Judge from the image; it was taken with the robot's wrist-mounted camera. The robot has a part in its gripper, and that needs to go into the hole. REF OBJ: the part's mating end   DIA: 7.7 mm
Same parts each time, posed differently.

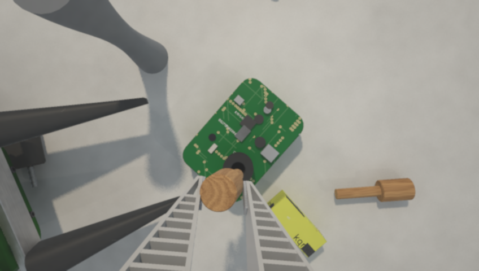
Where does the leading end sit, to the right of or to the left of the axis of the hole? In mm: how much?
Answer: 0.2 mm left

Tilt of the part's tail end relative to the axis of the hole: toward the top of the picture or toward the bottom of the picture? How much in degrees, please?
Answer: 1° up
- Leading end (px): [236, 175]
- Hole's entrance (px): [238, 169]
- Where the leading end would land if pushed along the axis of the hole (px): [237, 171]
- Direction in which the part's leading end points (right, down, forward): [0.14, -0.01, 0.99]

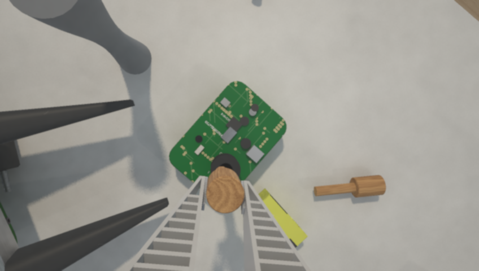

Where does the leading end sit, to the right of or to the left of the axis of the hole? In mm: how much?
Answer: 3.5 mm left

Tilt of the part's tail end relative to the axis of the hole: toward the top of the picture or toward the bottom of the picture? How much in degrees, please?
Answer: 0°
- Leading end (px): [221, 172]
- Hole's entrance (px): [225, 170]
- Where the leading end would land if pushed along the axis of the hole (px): [220, 167]
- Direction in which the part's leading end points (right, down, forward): [-0.09, -0.05, 0.99]

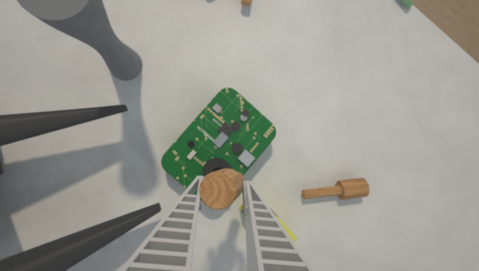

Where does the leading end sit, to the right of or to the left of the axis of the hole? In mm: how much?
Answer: 8.5 mm right

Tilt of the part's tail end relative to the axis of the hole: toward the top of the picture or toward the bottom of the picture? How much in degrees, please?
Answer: 3° up
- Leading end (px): [237, 178]
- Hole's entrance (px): [218, 174]
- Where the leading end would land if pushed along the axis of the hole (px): [230, 172]
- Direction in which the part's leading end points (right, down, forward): [0.15, 0.05, 0.99]

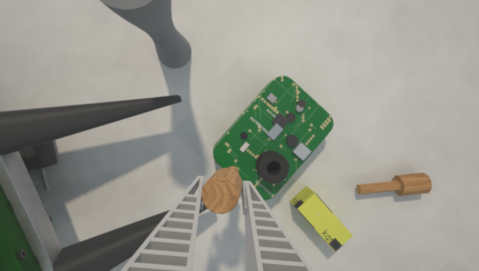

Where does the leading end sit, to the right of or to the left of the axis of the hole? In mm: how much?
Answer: 27.7 mm left

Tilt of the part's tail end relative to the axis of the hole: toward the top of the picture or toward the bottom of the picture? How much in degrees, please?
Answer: 0°
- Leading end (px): [232, 172]
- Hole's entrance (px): [274, 168]
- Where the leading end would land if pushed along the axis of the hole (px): [231, 169]
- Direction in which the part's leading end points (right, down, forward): [0.07, -0.06, 1.00]

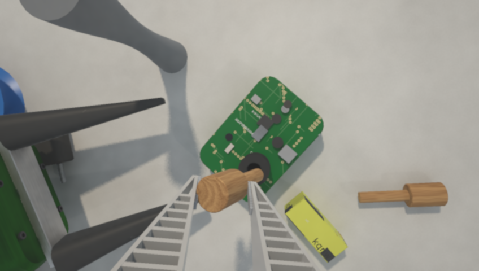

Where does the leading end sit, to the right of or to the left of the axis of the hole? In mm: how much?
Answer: 3.3 mm right

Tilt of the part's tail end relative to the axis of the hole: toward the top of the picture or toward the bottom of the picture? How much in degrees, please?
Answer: 0°
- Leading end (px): [257, 174]
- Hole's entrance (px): [253, 170]
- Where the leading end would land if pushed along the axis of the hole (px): [259, 171]
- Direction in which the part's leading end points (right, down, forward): [0.42, -0.04, 0.91]

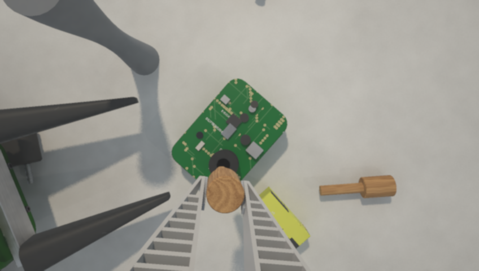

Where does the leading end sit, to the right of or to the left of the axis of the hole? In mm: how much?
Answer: 1.0 mm right

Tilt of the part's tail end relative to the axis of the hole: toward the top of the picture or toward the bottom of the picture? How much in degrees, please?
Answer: 2° down
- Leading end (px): [221, 172]
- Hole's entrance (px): [223, 165]
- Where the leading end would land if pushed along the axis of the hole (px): [224, 168]
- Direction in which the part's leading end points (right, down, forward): [-0.09, -0.05, 0.99]

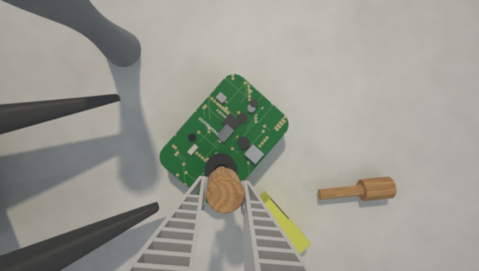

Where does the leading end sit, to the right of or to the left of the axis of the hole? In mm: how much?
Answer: 0.0 mm

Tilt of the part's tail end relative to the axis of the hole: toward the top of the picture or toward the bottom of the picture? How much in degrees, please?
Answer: 0°
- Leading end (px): [221, 172]
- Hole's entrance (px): [221, 172]
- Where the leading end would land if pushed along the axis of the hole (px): [221, 172]
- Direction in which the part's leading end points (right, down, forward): [-0.09, -0.05, 0.99]

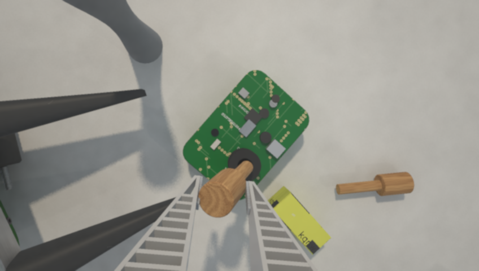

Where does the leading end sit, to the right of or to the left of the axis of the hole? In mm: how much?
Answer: 0.3 mm right

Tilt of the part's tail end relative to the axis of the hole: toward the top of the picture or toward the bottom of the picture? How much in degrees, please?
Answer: 7° down
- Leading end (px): [246, 167]
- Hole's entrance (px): [245, 166]
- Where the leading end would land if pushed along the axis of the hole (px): [245, 165]
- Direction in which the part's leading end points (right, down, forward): [0.27, -0.16, 0.95]
